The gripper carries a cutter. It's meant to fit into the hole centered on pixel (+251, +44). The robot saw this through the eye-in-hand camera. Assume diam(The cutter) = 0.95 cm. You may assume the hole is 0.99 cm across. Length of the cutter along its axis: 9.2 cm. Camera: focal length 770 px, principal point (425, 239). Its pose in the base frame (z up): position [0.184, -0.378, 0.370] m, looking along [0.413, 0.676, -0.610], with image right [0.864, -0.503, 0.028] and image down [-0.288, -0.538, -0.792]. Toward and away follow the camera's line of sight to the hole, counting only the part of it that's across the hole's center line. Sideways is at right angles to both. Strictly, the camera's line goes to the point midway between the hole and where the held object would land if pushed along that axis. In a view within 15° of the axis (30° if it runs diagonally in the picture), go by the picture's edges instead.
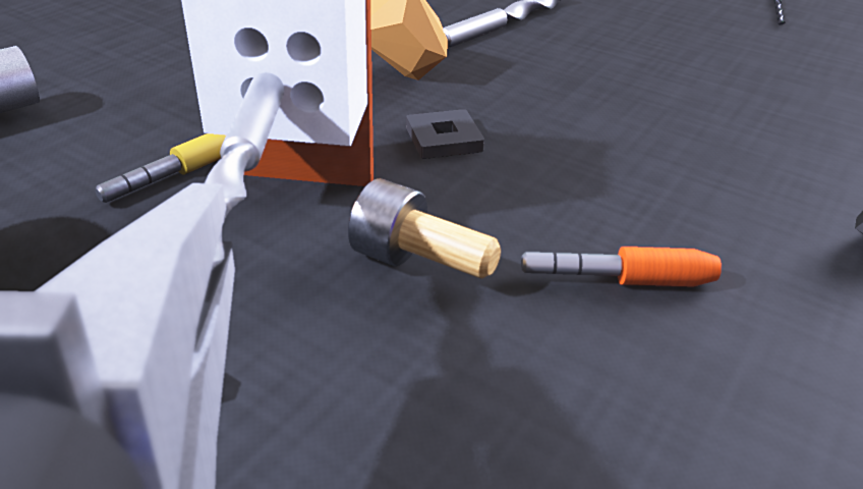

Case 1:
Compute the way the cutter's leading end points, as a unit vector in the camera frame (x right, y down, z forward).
[0.00, -0.57, 0.82]
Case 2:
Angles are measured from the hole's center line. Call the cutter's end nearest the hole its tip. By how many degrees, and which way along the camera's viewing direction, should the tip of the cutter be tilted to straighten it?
6° toward the camera
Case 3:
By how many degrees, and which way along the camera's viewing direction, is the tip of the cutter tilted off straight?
6° away from the camera
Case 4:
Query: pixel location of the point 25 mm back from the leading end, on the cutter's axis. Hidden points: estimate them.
(251, 126)
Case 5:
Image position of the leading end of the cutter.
(268, 86)
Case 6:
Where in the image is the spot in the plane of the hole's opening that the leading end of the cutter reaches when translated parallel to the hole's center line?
(270, 84)
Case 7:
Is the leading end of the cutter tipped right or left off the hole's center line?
Left
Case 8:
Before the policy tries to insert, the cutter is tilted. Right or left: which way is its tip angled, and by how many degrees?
Left, 4 degrees
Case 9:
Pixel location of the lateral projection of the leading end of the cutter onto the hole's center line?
(249, 47)
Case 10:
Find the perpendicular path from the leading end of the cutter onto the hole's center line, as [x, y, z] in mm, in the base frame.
[-3.3, 2.5, 11.7]
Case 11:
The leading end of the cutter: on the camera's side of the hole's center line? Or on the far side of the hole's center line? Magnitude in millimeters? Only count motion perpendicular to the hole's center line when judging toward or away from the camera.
Far side, 7 mm
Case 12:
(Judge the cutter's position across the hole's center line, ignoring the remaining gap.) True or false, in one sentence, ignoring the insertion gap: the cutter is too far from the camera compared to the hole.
True, it is too far from the camera.
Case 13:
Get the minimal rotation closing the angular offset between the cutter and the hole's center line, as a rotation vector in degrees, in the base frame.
[2, -2, -7]
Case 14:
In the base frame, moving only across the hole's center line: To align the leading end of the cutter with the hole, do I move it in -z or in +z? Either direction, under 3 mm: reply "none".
+z
